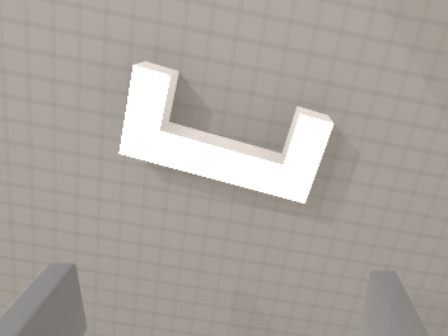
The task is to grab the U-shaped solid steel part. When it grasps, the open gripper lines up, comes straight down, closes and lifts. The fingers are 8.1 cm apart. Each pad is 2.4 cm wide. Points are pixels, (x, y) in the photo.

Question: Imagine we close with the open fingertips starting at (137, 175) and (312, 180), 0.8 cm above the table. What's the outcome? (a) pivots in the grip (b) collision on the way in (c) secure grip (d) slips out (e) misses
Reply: b
